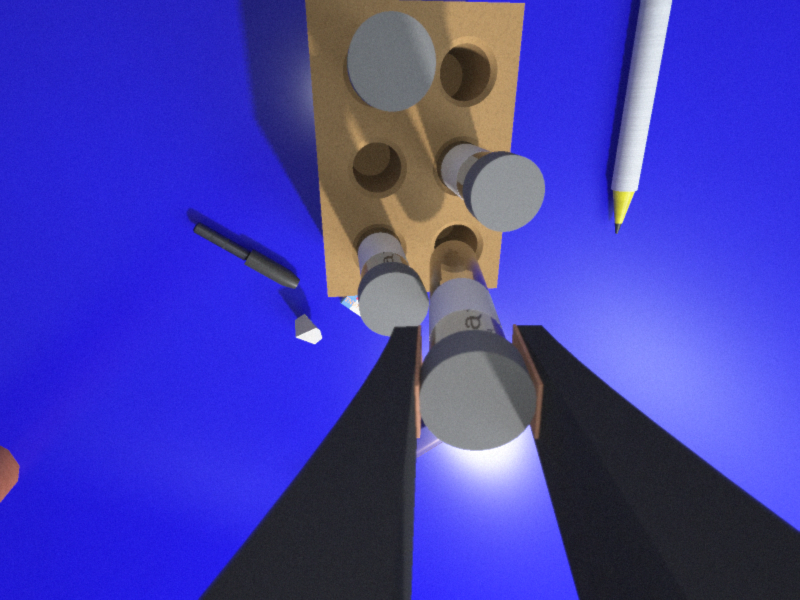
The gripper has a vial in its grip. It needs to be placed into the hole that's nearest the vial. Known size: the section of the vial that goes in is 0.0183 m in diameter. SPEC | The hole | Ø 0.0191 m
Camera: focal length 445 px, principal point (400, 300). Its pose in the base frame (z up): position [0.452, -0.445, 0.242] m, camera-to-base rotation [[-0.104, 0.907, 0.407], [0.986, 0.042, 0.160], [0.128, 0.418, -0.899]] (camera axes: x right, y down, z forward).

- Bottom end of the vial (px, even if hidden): (453, 262)
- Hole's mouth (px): (457, 247)
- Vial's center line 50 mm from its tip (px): (461, 311)
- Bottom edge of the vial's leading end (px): (452, 282)
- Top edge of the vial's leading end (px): (454, 242)
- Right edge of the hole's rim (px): (478, 246)
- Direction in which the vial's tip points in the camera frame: [0.06, -0.35, 0.93]
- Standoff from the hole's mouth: 17.7 mm
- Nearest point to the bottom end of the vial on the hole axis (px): (468, 261)
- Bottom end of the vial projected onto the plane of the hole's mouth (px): (443, 248)

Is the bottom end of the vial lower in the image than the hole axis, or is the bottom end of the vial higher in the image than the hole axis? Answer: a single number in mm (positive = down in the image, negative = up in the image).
+0.3

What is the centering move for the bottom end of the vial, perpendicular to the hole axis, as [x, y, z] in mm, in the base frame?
[-0.9, 5.9, 0.0]

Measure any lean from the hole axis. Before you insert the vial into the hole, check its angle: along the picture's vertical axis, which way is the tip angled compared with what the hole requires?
Down

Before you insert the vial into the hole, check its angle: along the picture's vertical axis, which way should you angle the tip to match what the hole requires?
Up

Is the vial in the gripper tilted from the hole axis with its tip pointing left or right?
Right

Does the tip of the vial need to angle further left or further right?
Further left

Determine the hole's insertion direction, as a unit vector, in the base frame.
[0.00, 0.00, -1.00]

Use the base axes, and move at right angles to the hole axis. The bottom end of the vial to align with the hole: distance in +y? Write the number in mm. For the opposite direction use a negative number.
+5.9
